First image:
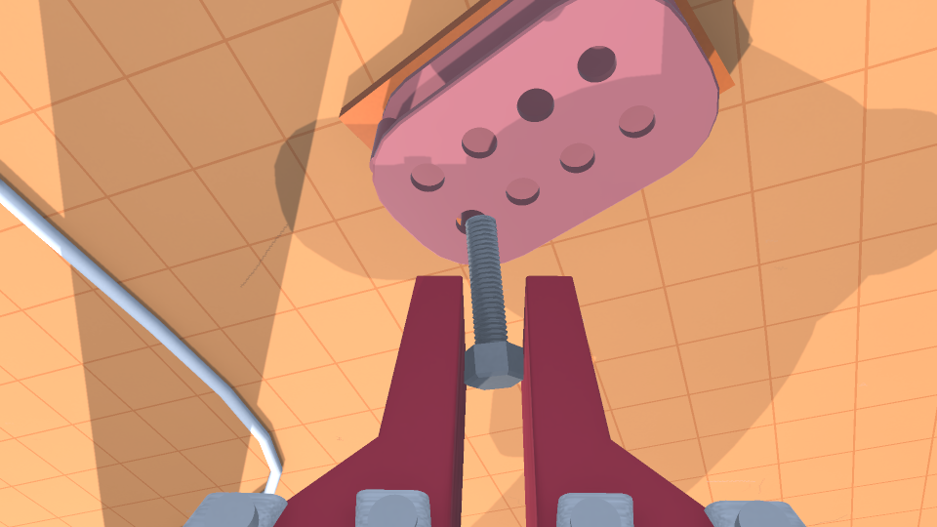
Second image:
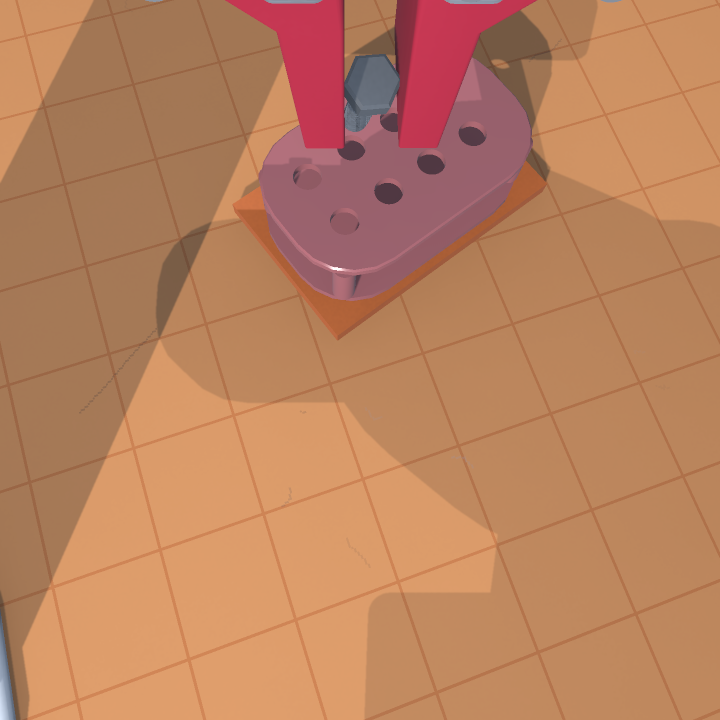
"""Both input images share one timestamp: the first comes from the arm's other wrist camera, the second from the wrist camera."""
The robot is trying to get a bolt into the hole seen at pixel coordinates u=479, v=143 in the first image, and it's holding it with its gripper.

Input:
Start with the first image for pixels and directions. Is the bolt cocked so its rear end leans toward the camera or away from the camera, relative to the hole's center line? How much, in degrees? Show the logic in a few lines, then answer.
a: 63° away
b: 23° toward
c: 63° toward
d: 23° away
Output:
Leading end at (480, 222)
20 mm back along its center line: (491, 343)
If it were straight, that would be at (480, 313)
The difference has a component of 38.7 px away from the camera
At about 4.91 px/mm, that's 38.7 / 4.91 = 7.9 mm
Its rear end leans asin(7.9 / 20) = 23° that way, so its leading end points toward the camera
Final answer: d

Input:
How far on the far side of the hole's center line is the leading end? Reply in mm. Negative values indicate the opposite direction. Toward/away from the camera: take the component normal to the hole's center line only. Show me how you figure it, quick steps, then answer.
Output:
The first image: leading end at (480, 222), hole at (479, 143)
The second image: leading end at (354, 118), hole at (351, 147)
Let g be the gap along the axis, d the offset away from the first image's camera, and s the offset to the right in the first image
s ≈ 0.2 mm
In the first image it looks 12.2 mm out along the axis: 0.52 g + 0.85 d = 12.2
In the second image it looks 5.2 mm out along the axis: 0.55 g - 0.84 d + 0.04 s = 5.2
Solving: g = 16.2 mm, d = 4.4 mm
Final answer: 4.4

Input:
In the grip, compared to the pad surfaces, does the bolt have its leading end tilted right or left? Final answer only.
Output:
Left
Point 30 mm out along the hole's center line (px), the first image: (479, 258)
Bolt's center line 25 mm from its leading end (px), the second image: (372, 82)
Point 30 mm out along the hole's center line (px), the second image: (356, 46)
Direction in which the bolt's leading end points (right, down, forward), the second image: [-0.12, -0.14, 0.98]
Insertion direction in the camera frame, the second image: [-0.04, 0.27, 0.96]
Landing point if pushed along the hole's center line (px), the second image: (352, 166)
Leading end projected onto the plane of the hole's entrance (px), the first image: (480, 164)
